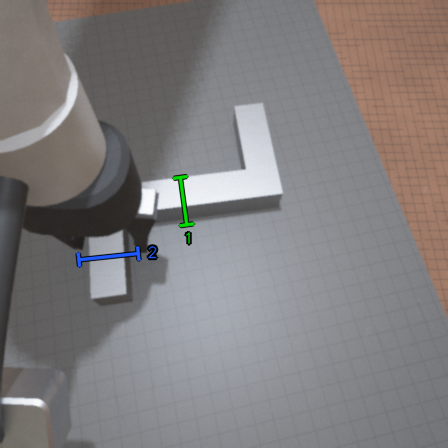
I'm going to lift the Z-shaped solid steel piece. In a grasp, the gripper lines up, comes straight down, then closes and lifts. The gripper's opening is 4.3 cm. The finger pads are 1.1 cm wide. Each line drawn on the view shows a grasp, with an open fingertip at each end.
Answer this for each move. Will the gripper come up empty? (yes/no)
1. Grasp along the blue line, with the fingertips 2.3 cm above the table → yes
